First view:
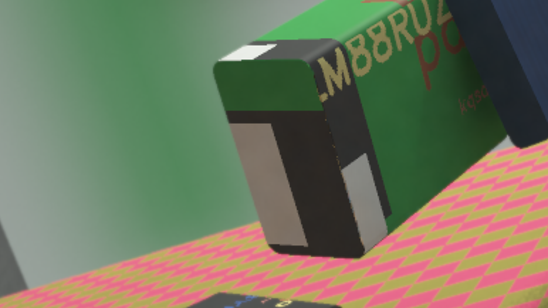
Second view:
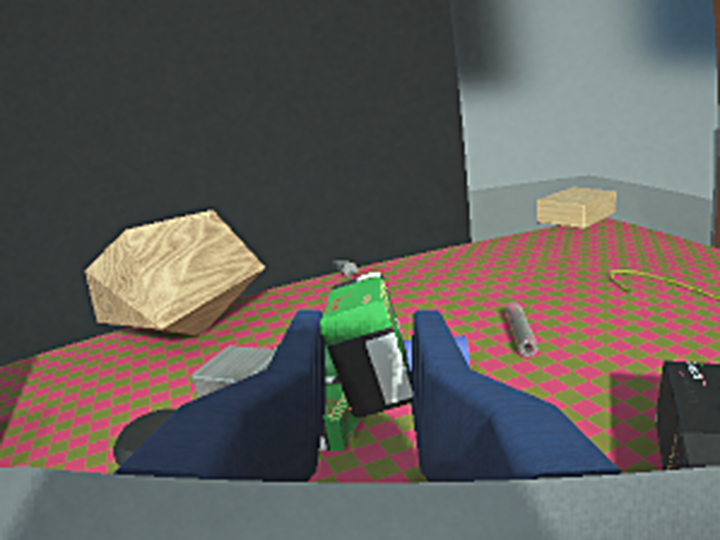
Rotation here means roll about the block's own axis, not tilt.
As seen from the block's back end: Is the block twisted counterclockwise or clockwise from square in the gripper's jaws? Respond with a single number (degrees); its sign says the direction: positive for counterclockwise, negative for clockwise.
18
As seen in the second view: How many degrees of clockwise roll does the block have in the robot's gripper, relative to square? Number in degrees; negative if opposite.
-18
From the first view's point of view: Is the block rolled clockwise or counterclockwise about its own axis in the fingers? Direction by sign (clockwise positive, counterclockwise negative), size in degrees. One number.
18
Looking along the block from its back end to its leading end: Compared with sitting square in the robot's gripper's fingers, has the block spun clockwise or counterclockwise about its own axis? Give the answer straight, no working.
Counterclockwise
